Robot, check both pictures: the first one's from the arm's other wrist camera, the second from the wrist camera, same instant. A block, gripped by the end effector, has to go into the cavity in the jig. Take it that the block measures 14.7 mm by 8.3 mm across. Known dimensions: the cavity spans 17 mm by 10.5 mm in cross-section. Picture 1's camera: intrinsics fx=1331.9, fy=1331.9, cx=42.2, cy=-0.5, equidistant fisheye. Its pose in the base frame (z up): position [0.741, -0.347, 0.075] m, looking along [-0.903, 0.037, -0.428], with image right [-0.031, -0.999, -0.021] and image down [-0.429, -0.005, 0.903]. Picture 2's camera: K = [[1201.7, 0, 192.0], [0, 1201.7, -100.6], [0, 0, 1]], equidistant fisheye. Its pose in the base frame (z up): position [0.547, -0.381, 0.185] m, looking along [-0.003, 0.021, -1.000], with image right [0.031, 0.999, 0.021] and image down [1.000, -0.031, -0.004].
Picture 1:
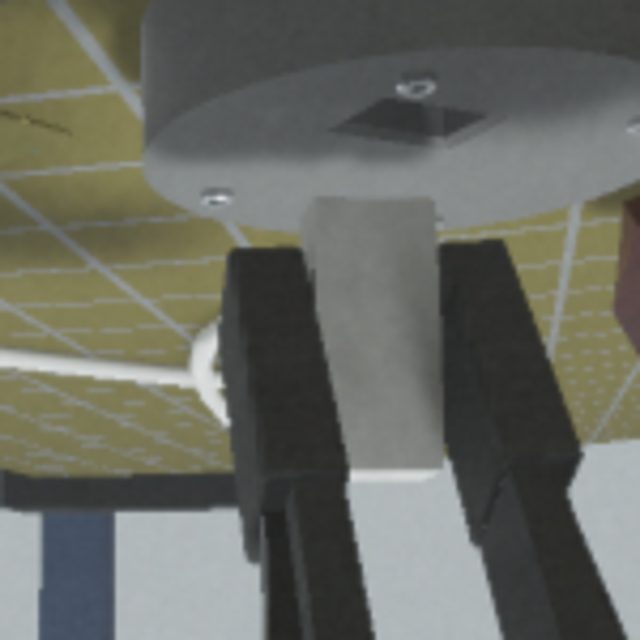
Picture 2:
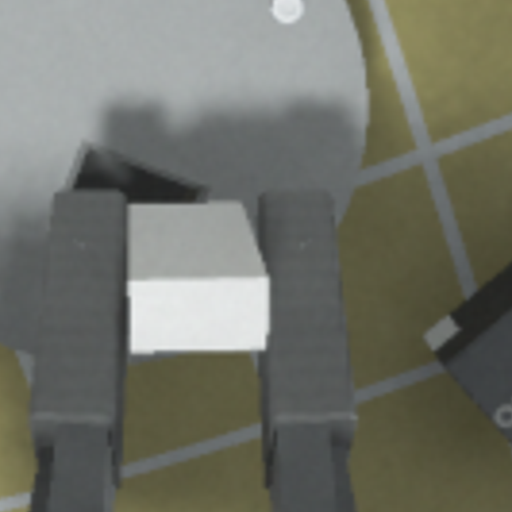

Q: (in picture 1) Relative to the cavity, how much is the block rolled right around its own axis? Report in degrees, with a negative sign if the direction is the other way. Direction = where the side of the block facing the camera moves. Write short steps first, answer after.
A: Across its tip, its midline runs from (306, 206) to (426, 209)
Matched to the cavity, that would run from (315, 200) to (416, 216)
So it's rolled about 22° left
=> -22
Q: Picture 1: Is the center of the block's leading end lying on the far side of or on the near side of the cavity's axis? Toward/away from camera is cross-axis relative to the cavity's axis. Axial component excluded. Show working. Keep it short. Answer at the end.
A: Picture 1: tip at (367, 208), cavity at (418, 125)
Picture 2: tip at (185, 232), cavity at (130, 204)
Let g be the gap along the axis, d the offset away from picture 1's camera, and s the offset to the right in picture 1
s ≈ -7.1 mm
In picture 1 it looks 9.3 mm out along the axis: 0.94 g + 0.33 d + 0.01 s = 9.3
In picture 2 it looks 2.9 mm out along the axis: 0.25 g - 0.89 d + 0.37 s = 2.9
Solving: g = 11.1 mm, d = -3.1 mm
=> Near side
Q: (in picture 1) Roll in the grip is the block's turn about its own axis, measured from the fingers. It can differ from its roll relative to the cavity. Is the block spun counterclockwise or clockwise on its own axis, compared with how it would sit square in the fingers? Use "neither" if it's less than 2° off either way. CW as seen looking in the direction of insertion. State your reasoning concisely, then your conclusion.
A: Across its tip, its midline runs from (306, 206) to (426, 209)
Square in the fingers, that would run from (306, 206) to (426, 209)
So it's rolled about 0°
=> neither
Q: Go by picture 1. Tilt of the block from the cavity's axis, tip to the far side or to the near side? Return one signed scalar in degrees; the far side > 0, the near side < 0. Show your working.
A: If it were straight, the block would be seen about 74° from end-on
It's seen about 73° from end-on
Its back end leans 74 - 73 = 1° to the near side, so its tip points to the far side
=> +1
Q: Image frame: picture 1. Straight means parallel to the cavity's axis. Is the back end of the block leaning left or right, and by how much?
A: Left, 2°
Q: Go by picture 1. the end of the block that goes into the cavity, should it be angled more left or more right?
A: left
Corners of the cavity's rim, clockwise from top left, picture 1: (339, 129), (387, 101), (497, 120), (446, 146)
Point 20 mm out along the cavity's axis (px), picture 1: (430, 282)
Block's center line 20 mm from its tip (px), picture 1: (371, 373)
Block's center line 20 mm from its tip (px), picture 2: (193, 280)
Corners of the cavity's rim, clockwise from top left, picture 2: (87, 149), (199, 192), (172, 258), (60, 215)
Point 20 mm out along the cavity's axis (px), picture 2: (125, 243)
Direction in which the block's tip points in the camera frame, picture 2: [-0.05, -0.01, 1.00]
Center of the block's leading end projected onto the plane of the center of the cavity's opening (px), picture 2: (184, 212)
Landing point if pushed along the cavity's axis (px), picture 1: (361, 121)
